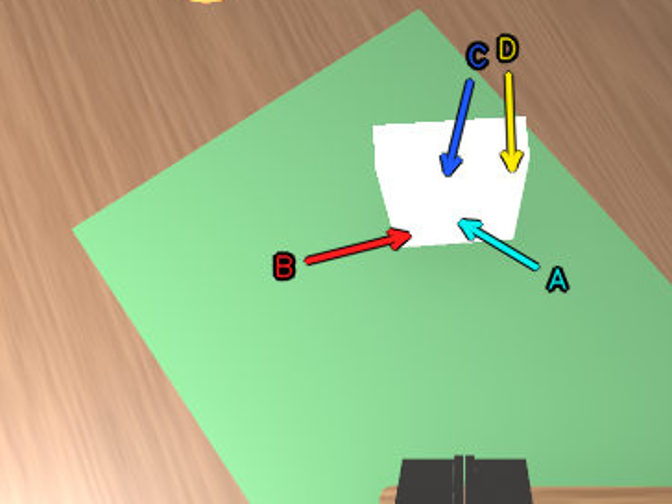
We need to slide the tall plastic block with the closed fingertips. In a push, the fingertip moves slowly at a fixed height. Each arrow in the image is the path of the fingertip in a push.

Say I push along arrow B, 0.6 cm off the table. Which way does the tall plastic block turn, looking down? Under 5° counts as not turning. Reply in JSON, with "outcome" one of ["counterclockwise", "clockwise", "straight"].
{"outcome": "straight"}
